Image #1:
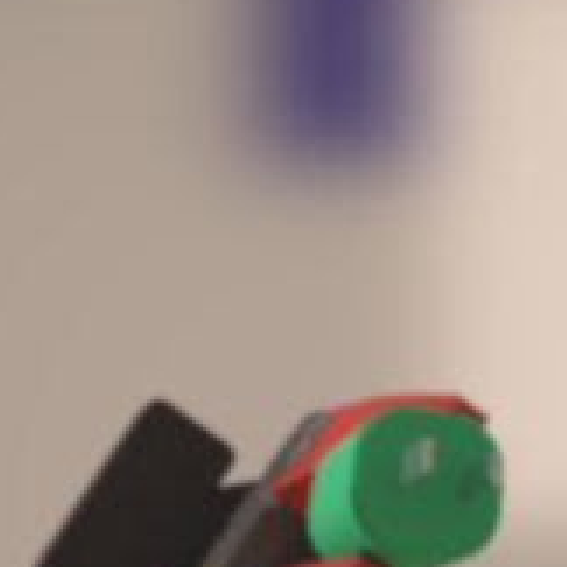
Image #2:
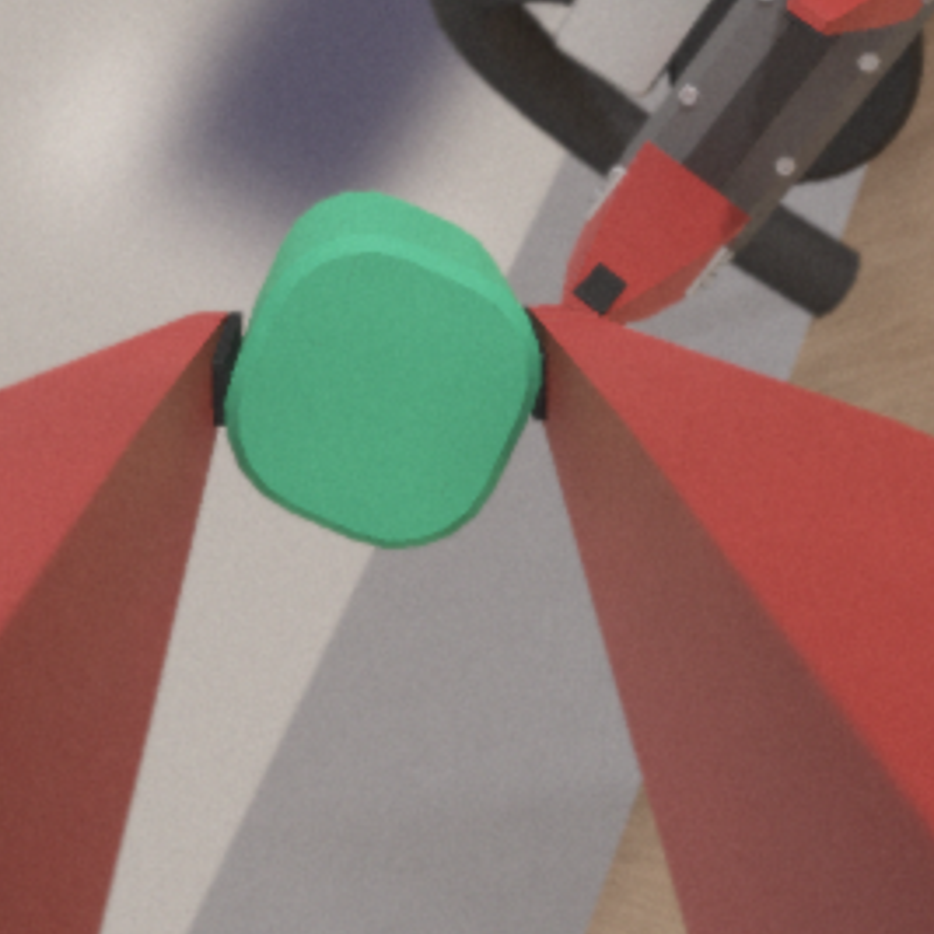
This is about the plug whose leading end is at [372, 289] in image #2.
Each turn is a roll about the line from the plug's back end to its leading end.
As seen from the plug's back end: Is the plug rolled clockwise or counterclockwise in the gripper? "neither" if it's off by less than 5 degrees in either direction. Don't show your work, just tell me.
clockwise
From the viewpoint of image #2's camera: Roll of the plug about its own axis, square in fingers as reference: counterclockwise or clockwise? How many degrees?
clockwise, 26 degrees
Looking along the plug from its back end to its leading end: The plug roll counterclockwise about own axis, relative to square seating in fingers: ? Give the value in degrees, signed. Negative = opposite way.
-26
